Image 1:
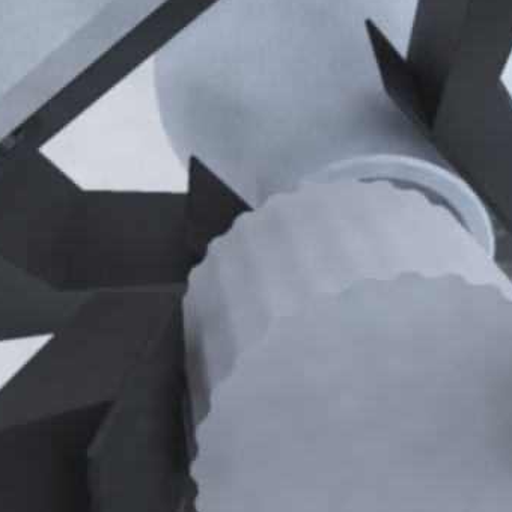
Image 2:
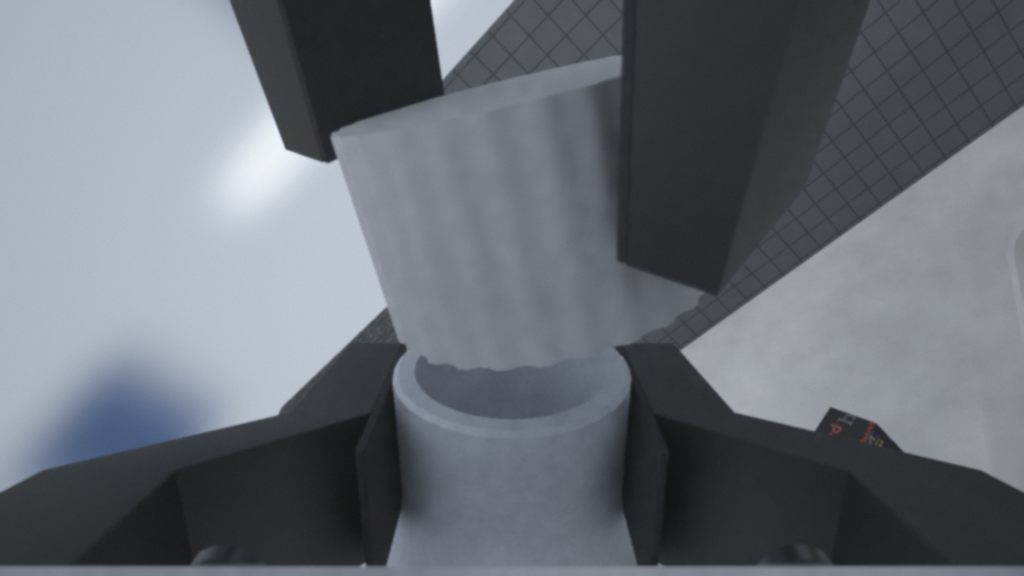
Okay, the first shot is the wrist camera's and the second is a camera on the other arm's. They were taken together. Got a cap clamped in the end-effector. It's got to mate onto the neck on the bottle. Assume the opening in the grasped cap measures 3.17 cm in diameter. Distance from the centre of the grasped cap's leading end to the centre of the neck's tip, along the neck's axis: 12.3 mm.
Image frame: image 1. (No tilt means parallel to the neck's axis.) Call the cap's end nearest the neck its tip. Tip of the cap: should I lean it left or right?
Right.
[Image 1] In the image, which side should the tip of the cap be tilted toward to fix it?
Right
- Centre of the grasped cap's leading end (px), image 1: (337, 328)
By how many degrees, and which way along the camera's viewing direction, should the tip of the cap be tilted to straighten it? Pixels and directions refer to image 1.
7° toward the camera
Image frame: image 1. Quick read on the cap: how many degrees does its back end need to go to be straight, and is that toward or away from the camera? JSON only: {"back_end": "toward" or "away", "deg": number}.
{"back_end": "away", "deg": 7}
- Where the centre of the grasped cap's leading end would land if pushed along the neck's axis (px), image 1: (332, 266)
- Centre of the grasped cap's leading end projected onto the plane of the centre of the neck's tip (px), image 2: (548, 377)
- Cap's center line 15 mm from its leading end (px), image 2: (523, 161)
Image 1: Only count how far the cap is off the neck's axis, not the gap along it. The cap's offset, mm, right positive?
-5.6 mm
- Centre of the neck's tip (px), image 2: (512, 364)
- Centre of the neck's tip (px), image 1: (376, 262)
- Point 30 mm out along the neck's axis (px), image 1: (403, 436)
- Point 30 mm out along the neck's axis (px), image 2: (512, 128)
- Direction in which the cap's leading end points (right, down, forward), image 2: [0.22, 0.90, 0.36]
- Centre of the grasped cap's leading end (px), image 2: (550, 285)
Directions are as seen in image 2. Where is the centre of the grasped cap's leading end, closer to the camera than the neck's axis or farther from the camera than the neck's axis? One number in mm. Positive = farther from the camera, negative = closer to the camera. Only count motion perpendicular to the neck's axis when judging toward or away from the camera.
-3.1
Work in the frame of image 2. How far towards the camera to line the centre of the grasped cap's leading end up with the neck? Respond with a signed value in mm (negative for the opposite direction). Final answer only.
-3.1
